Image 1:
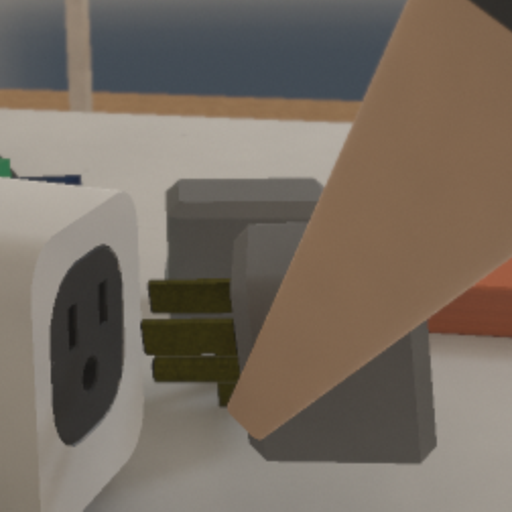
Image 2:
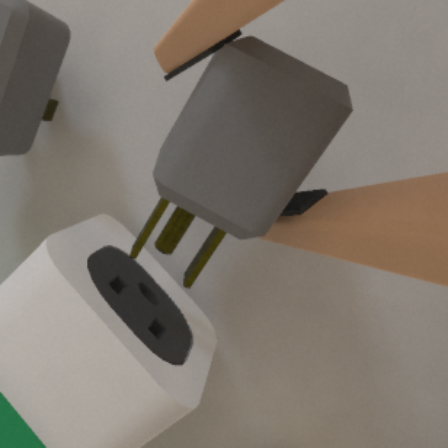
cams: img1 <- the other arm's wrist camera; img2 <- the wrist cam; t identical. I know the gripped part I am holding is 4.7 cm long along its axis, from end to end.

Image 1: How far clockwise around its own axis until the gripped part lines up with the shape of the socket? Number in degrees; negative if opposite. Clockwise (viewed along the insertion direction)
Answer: +12
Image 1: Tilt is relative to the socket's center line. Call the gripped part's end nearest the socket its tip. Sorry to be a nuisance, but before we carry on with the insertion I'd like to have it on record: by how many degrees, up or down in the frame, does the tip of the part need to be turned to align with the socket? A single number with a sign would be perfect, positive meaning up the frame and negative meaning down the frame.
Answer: +10°
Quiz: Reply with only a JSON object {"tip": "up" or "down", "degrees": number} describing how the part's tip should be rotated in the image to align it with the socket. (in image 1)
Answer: {"tip": "up", "degrees": 10}
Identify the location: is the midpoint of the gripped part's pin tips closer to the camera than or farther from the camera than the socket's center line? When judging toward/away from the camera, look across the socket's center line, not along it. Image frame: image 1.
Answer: Farther
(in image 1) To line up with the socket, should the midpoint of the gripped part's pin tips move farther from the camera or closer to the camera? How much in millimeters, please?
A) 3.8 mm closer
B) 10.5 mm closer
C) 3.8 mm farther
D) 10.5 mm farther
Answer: A
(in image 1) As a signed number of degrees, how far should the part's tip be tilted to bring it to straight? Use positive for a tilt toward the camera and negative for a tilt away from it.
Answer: -13°
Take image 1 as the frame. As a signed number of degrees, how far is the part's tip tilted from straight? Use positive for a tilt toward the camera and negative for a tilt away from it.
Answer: +13°
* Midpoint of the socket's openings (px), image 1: [89, 343]
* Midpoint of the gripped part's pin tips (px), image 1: [149, 341]
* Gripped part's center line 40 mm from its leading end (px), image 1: [382, 339]
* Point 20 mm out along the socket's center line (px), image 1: [194, 362]
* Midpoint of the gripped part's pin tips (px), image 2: [160, 259]
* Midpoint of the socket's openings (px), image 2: [143, 300]
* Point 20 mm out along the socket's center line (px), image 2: [209, 243]
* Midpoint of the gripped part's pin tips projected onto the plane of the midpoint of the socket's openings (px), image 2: [129, 286]
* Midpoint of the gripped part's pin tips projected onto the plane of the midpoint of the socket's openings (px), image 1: [99, 332]
